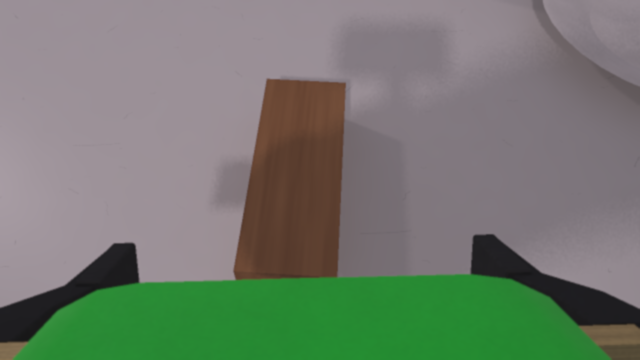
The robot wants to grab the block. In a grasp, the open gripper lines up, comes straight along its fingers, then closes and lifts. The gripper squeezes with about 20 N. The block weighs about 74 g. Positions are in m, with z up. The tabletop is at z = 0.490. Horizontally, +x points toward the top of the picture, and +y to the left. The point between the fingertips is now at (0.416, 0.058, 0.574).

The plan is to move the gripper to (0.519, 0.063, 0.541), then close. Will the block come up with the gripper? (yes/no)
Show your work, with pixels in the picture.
Open fingertips: (196, 91) and (403, 88)
Their height above the table: 0.051 m
Way in: clear.
Between the pads: nothing. They close 0.025 m to the side of it.
Answer: no

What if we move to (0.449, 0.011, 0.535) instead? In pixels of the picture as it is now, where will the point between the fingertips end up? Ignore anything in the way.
(433, 233)

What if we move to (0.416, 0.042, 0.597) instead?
(369, 220)

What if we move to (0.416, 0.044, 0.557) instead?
(351, 288)

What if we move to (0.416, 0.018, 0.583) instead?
(456, 247)

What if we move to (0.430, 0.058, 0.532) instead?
(308, 280)

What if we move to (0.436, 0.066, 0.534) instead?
(286, 261)

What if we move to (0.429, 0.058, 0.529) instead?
(308, 288)
